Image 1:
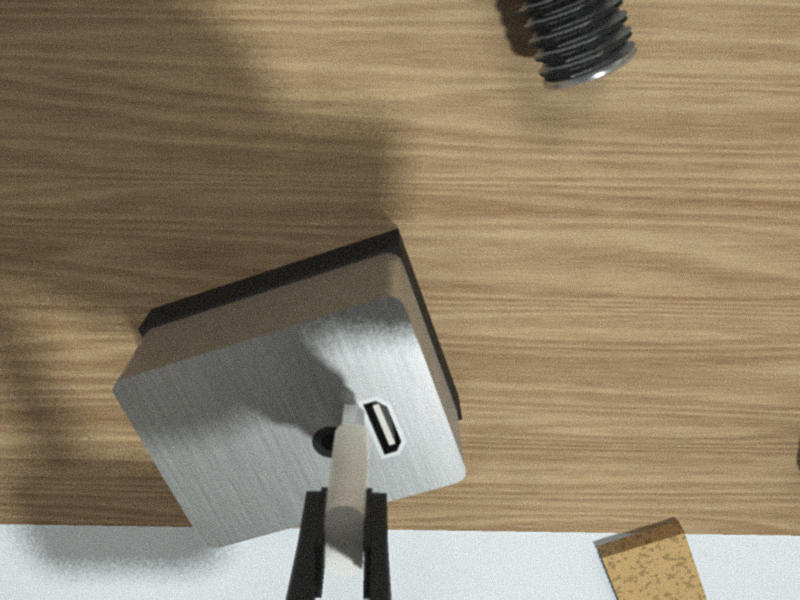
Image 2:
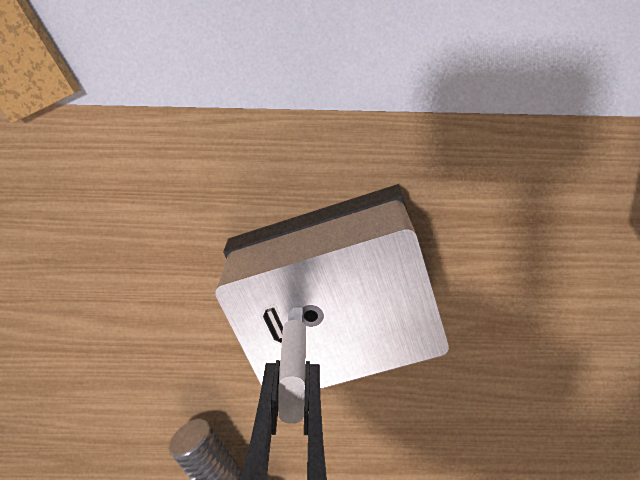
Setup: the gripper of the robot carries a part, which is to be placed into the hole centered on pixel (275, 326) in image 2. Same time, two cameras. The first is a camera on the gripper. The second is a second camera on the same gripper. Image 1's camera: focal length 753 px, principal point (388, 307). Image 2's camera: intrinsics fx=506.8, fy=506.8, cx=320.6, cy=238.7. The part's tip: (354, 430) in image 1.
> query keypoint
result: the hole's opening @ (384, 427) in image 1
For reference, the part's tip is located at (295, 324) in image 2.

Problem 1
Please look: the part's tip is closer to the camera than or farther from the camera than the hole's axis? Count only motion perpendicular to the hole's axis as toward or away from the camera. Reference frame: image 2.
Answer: Closer
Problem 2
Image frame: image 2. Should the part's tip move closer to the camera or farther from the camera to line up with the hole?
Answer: Farther
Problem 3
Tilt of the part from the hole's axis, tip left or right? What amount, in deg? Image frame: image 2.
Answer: Left, 1 degree
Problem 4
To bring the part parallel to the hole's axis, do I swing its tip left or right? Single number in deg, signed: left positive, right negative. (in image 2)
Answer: -1
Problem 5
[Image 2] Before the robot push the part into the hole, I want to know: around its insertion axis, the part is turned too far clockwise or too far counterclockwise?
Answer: Too far clockwise
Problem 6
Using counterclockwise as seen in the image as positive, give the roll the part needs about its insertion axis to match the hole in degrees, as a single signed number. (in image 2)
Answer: 21
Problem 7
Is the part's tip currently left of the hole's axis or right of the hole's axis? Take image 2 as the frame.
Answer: Right
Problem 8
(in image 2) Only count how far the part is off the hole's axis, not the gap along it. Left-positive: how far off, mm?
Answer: -6.5 mm
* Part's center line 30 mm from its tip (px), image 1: (345, 524)
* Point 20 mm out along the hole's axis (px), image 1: (383, 485)
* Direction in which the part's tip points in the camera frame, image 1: [0.01, -0.44, 0.90]
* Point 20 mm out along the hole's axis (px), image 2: (269, 366)
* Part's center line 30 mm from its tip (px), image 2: (292, 388)
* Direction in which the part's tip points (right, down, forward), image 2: [-0.02, -0.44, 0.90]
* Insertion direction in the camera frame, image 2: [0.00, -0.44, 0.90]
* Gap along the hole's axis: 0.2 mm
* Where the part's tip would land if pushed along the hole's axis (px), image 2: (295, 324)
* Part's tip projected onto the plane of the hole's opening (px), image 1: (354, 429)
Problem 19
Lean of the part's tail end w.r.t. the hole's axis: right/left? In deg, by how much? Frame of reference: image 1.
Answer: Left, 1 degree
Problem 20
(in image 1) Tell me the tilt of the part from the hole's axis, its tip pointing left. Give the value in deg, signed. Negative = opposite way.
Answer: -1
